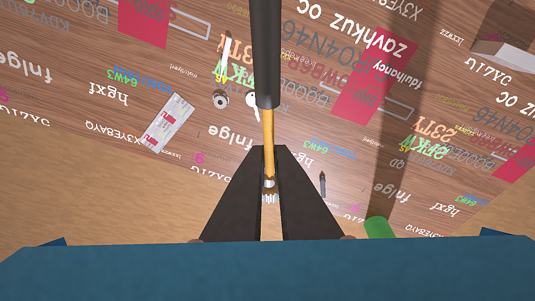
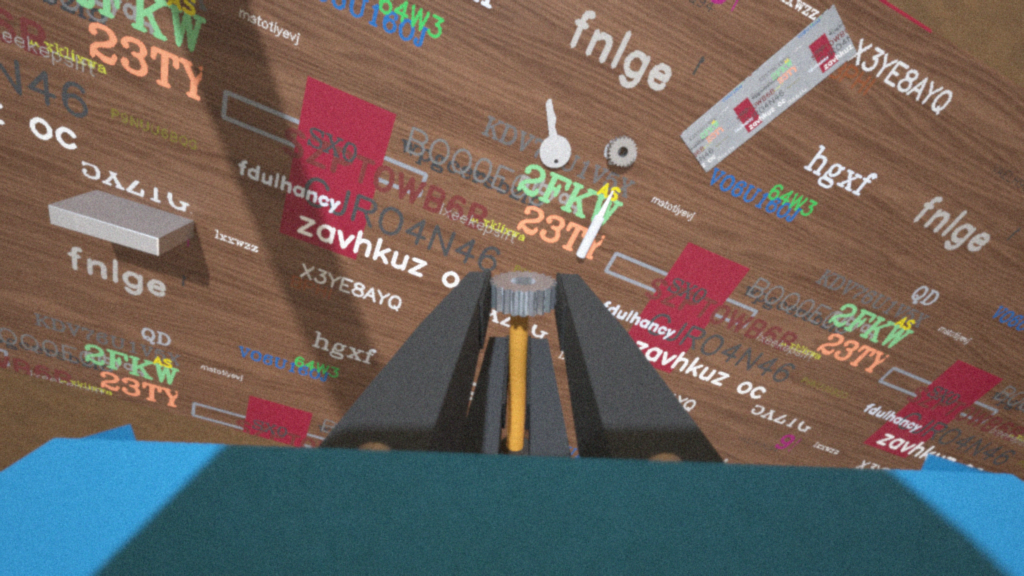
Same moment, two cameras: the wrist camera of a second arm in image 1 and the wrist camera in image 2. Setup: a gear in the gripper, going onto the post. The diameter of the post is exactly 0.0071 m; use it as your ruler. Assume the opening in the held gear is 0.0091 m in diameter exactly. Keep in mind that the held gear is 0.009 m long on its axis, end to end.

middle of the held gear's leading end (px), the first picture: (268, 183)

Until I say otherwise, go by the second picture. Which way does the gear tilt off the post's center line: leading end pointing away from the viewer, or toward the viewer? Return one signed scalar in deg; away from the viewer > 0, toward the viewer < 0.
0

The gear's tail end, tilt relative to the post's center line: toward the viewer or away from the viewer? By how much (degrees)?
0°
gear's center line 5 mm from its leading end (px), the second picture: (522, 291)
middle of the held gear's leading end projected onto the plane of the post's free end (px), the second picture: (521, 316)
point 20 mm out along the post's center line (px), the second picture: (521, 264)

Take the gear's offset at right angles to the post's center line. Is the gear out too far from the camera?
No

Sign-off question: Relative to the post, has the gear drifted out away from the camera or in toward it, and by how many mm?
In toward the camera, 1.5 mm
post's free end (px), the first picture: (269, 176)
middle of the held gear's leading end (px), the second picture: (522, 303)
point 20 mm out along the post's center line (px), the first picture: (270, 194)
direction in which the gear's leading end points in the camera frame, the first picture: [-0.03, -0.78, -0.63]
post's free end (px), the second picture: (519, 315)
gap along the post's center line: 5.3 mm
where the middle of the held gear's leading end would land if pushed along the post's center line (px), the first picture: (268, 178)
